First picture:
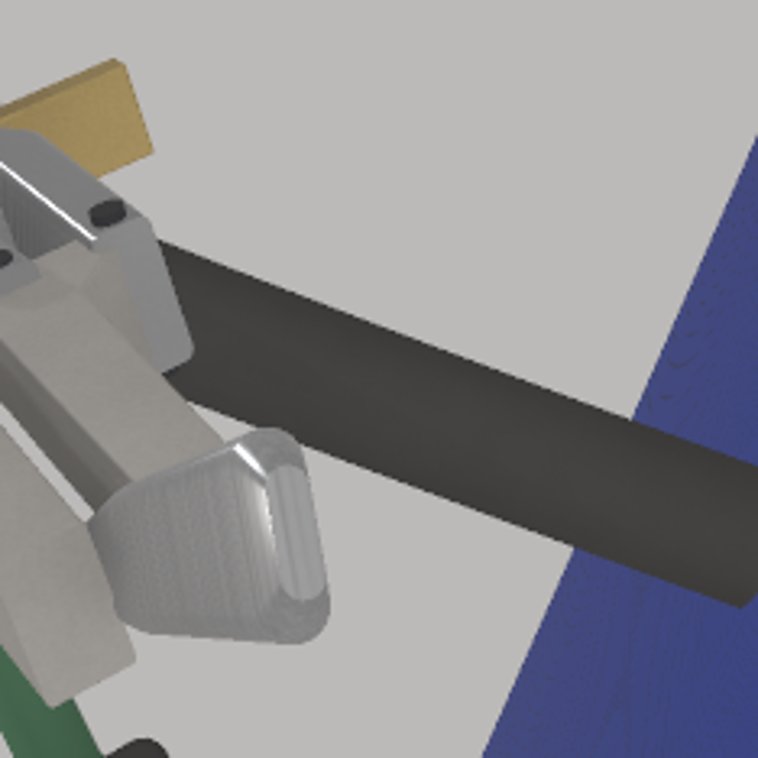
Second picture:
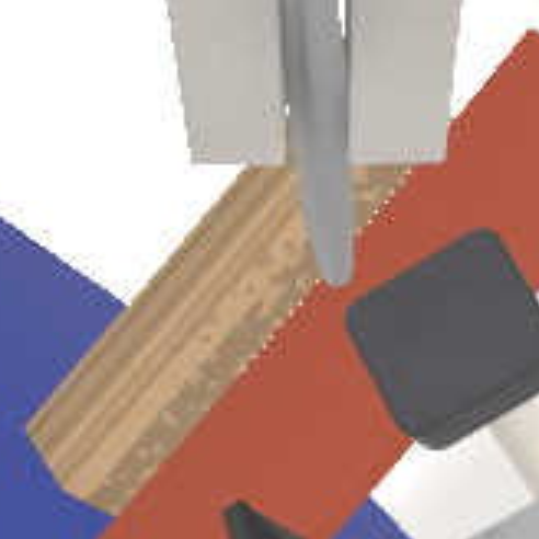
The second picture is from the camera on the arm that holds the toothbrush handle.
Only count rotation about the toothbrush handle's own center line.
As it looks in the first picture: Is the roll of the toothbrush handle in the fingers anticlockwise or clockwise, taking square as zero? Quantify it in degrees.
17.0° clockwise
